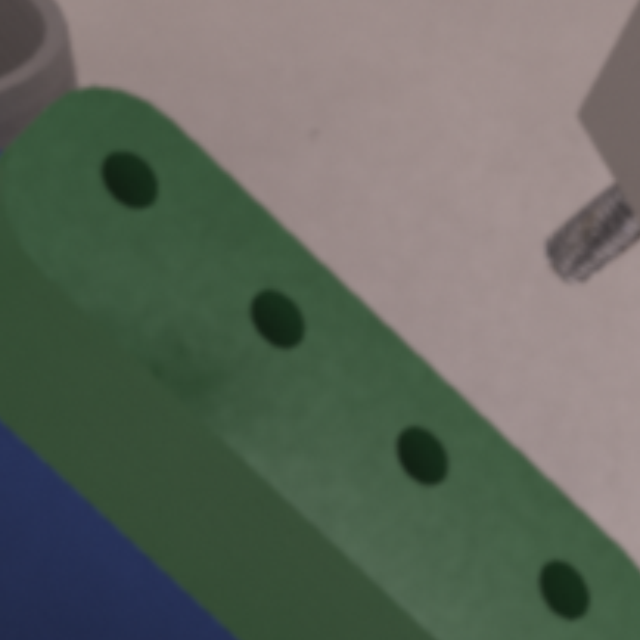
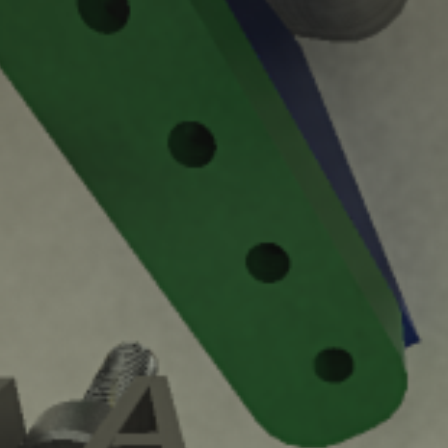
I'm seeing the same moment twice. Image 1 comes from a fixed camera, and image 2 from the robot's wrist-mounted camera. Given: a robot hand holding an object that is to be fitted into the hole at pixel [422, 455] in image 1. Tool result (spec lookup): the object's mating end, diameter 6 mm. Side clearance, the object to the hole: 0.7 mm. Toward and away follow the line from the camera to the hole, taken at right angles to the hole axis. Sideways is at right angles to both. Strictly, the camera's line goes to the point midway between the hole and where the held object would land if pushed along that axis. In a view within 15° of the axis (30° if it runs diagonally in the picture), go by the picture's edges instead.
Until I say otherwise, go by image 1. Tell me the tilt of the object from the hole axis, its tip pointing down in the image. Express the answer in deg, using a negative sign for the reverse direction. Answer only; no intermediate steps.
2
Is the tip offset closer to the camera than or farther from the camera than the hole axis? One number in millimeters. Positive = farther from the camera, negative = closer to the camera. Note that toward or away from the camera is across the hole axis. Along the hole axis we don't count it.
-9.7
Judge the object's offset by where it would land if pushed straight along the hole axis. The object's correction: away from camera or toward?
Away from the camera.
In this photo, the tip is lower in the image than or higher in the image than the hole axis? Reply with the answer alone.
Higher
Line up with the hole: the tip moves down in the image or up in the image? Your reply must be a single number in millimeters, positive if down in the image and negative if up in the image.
8.1
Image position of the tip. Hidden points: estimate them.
[565, 259]
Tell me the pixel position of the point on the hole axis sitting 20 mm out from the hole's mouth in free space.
[532, 381]
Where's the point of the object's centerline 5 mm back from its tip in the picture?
[596, 235]
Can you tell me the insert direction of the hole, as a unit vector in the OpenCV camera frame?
[-0.55, 0.43, 0.72]
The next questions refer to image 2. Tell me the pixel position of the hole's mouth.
[268, 263]
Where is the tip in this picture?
[133, 363]
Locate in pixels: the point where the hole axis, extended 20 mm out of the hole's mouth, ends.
[254, 320]
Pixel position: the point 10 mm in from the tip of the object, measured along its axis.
[109, 409]
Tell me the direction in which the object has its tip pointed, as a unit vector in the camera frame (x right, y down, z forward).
[-0.02, -0.45, 0.89]
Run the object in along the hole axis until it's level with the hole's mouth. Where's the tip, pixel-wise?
[195, 229]
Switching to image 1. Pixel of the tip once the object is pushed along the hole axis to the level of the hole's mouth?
[327, 431]
